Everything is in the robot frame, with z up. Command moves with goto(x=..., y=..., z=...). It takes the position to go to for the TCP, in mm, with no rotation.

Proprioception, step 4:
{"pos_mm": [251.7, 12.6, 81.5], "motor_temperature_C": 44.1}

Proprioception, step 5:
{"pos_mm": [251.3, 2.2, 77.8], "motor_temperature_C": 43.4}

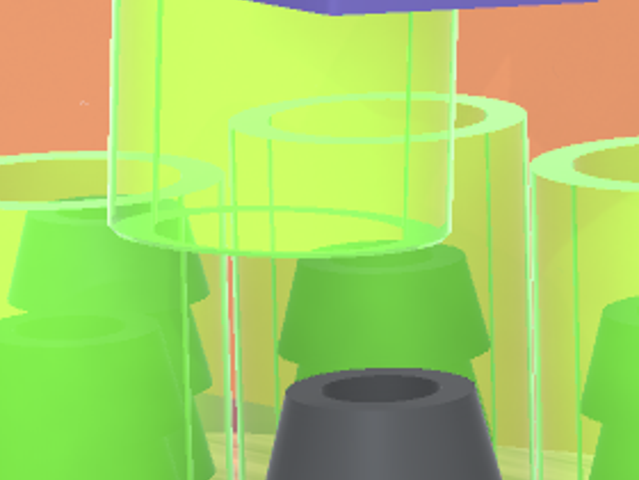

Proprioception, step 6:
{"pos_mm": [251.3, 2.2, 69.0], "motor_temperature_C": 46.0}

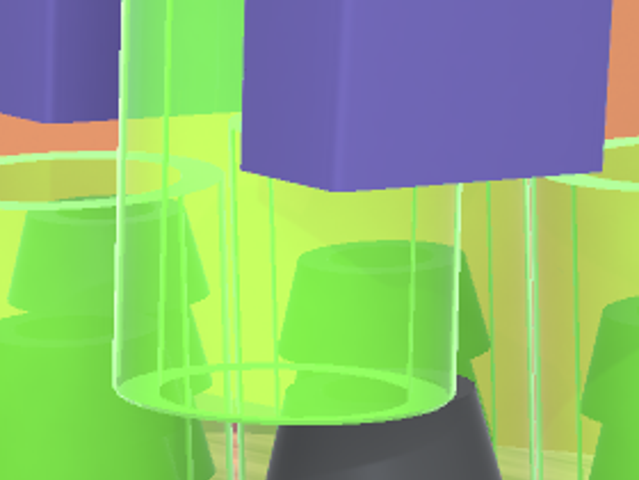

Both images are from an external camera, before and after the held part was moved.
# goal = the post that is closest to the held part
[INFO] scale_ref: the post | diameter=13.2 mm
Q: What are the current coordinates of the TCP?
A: [251.3, 2.2, 69.0]

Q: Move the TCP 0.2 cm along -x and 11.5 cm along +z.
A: goto(x=249.3, y=2.2, z=184.0)

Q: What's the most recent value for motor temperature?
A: 46.0 C
